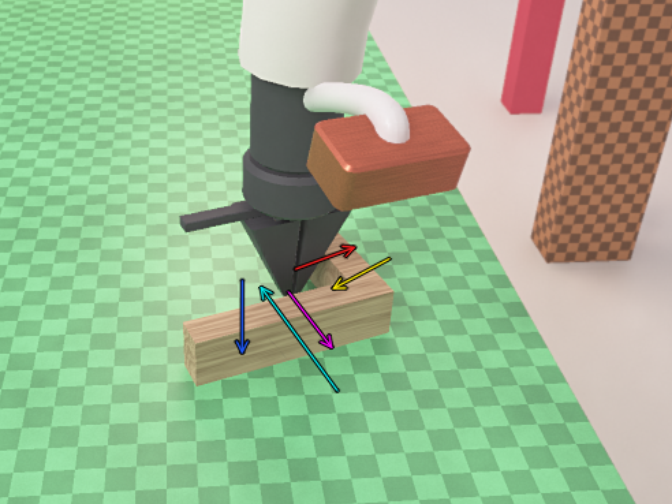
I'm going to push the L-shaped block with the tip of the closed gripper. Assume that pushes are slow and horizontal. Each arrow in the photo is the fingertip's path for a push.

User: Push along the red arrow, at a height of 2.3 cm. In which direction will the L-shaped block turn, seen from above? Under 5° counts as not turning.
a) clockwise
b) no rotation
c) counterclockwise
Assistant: a
